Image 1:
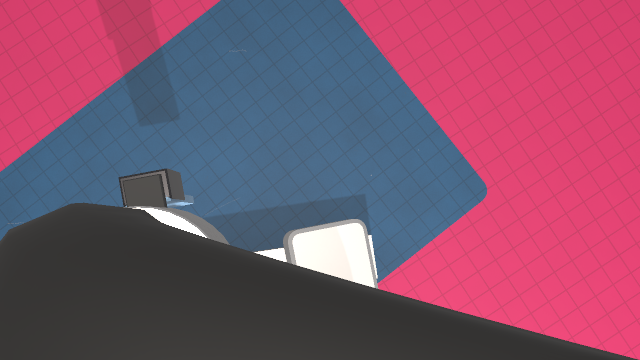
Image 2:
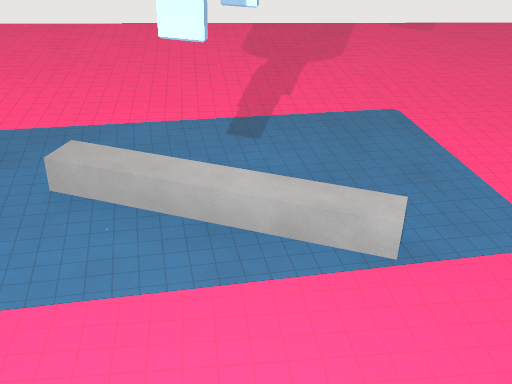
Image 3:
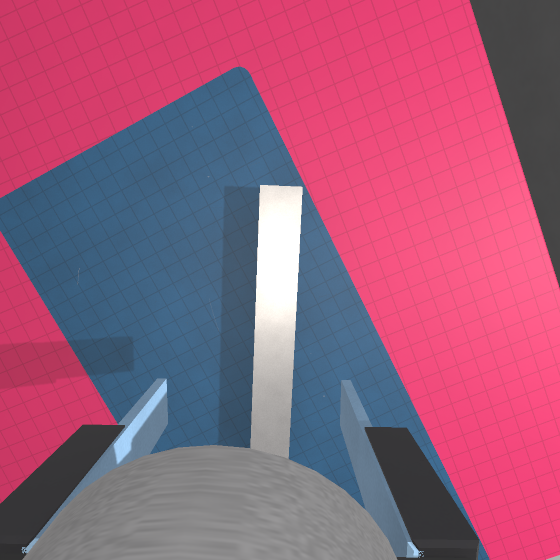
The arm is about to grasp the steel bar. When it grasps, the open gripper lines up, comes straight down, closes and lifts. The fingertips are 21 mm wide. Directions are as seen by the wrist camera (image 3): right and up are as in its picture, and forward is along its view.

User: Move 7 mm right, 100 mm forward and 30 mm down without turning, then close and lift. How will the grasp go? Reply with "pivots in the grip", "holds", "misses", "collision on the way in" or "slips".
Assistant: pivots in the grip
